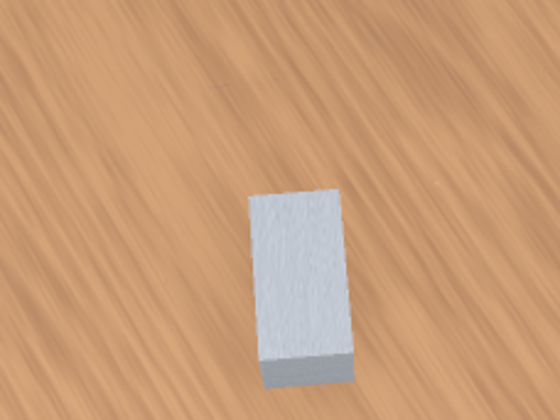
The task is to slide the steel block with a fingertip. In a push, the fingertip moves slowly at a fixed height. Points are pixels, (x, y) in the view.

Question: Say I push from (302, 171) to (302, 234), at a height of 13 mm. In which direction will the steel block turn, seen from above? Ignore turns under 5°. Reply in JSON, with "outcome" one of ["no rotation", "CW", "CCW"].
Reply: {"outcome": "no rotation"}
